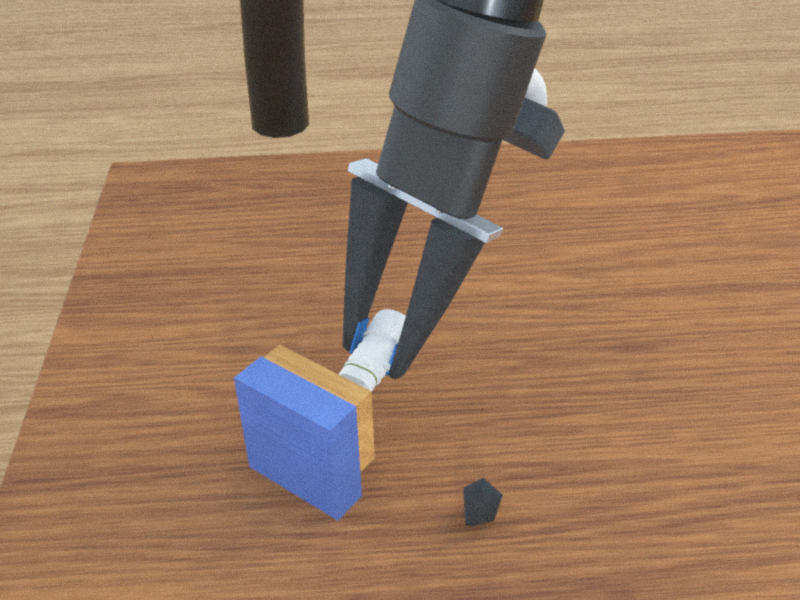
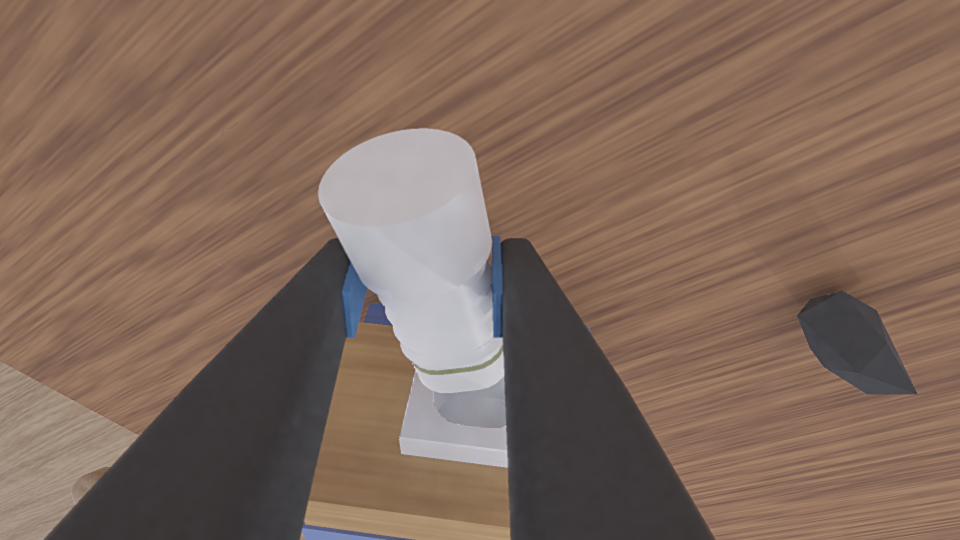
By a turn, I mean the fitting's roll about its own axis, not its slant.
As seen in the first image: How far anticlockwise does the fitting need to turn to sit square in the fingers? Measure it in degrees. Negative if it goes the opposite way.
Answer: 0
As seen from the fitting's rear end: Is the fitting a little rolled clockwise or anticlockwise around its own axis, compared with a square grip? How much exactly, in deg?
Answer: 0°
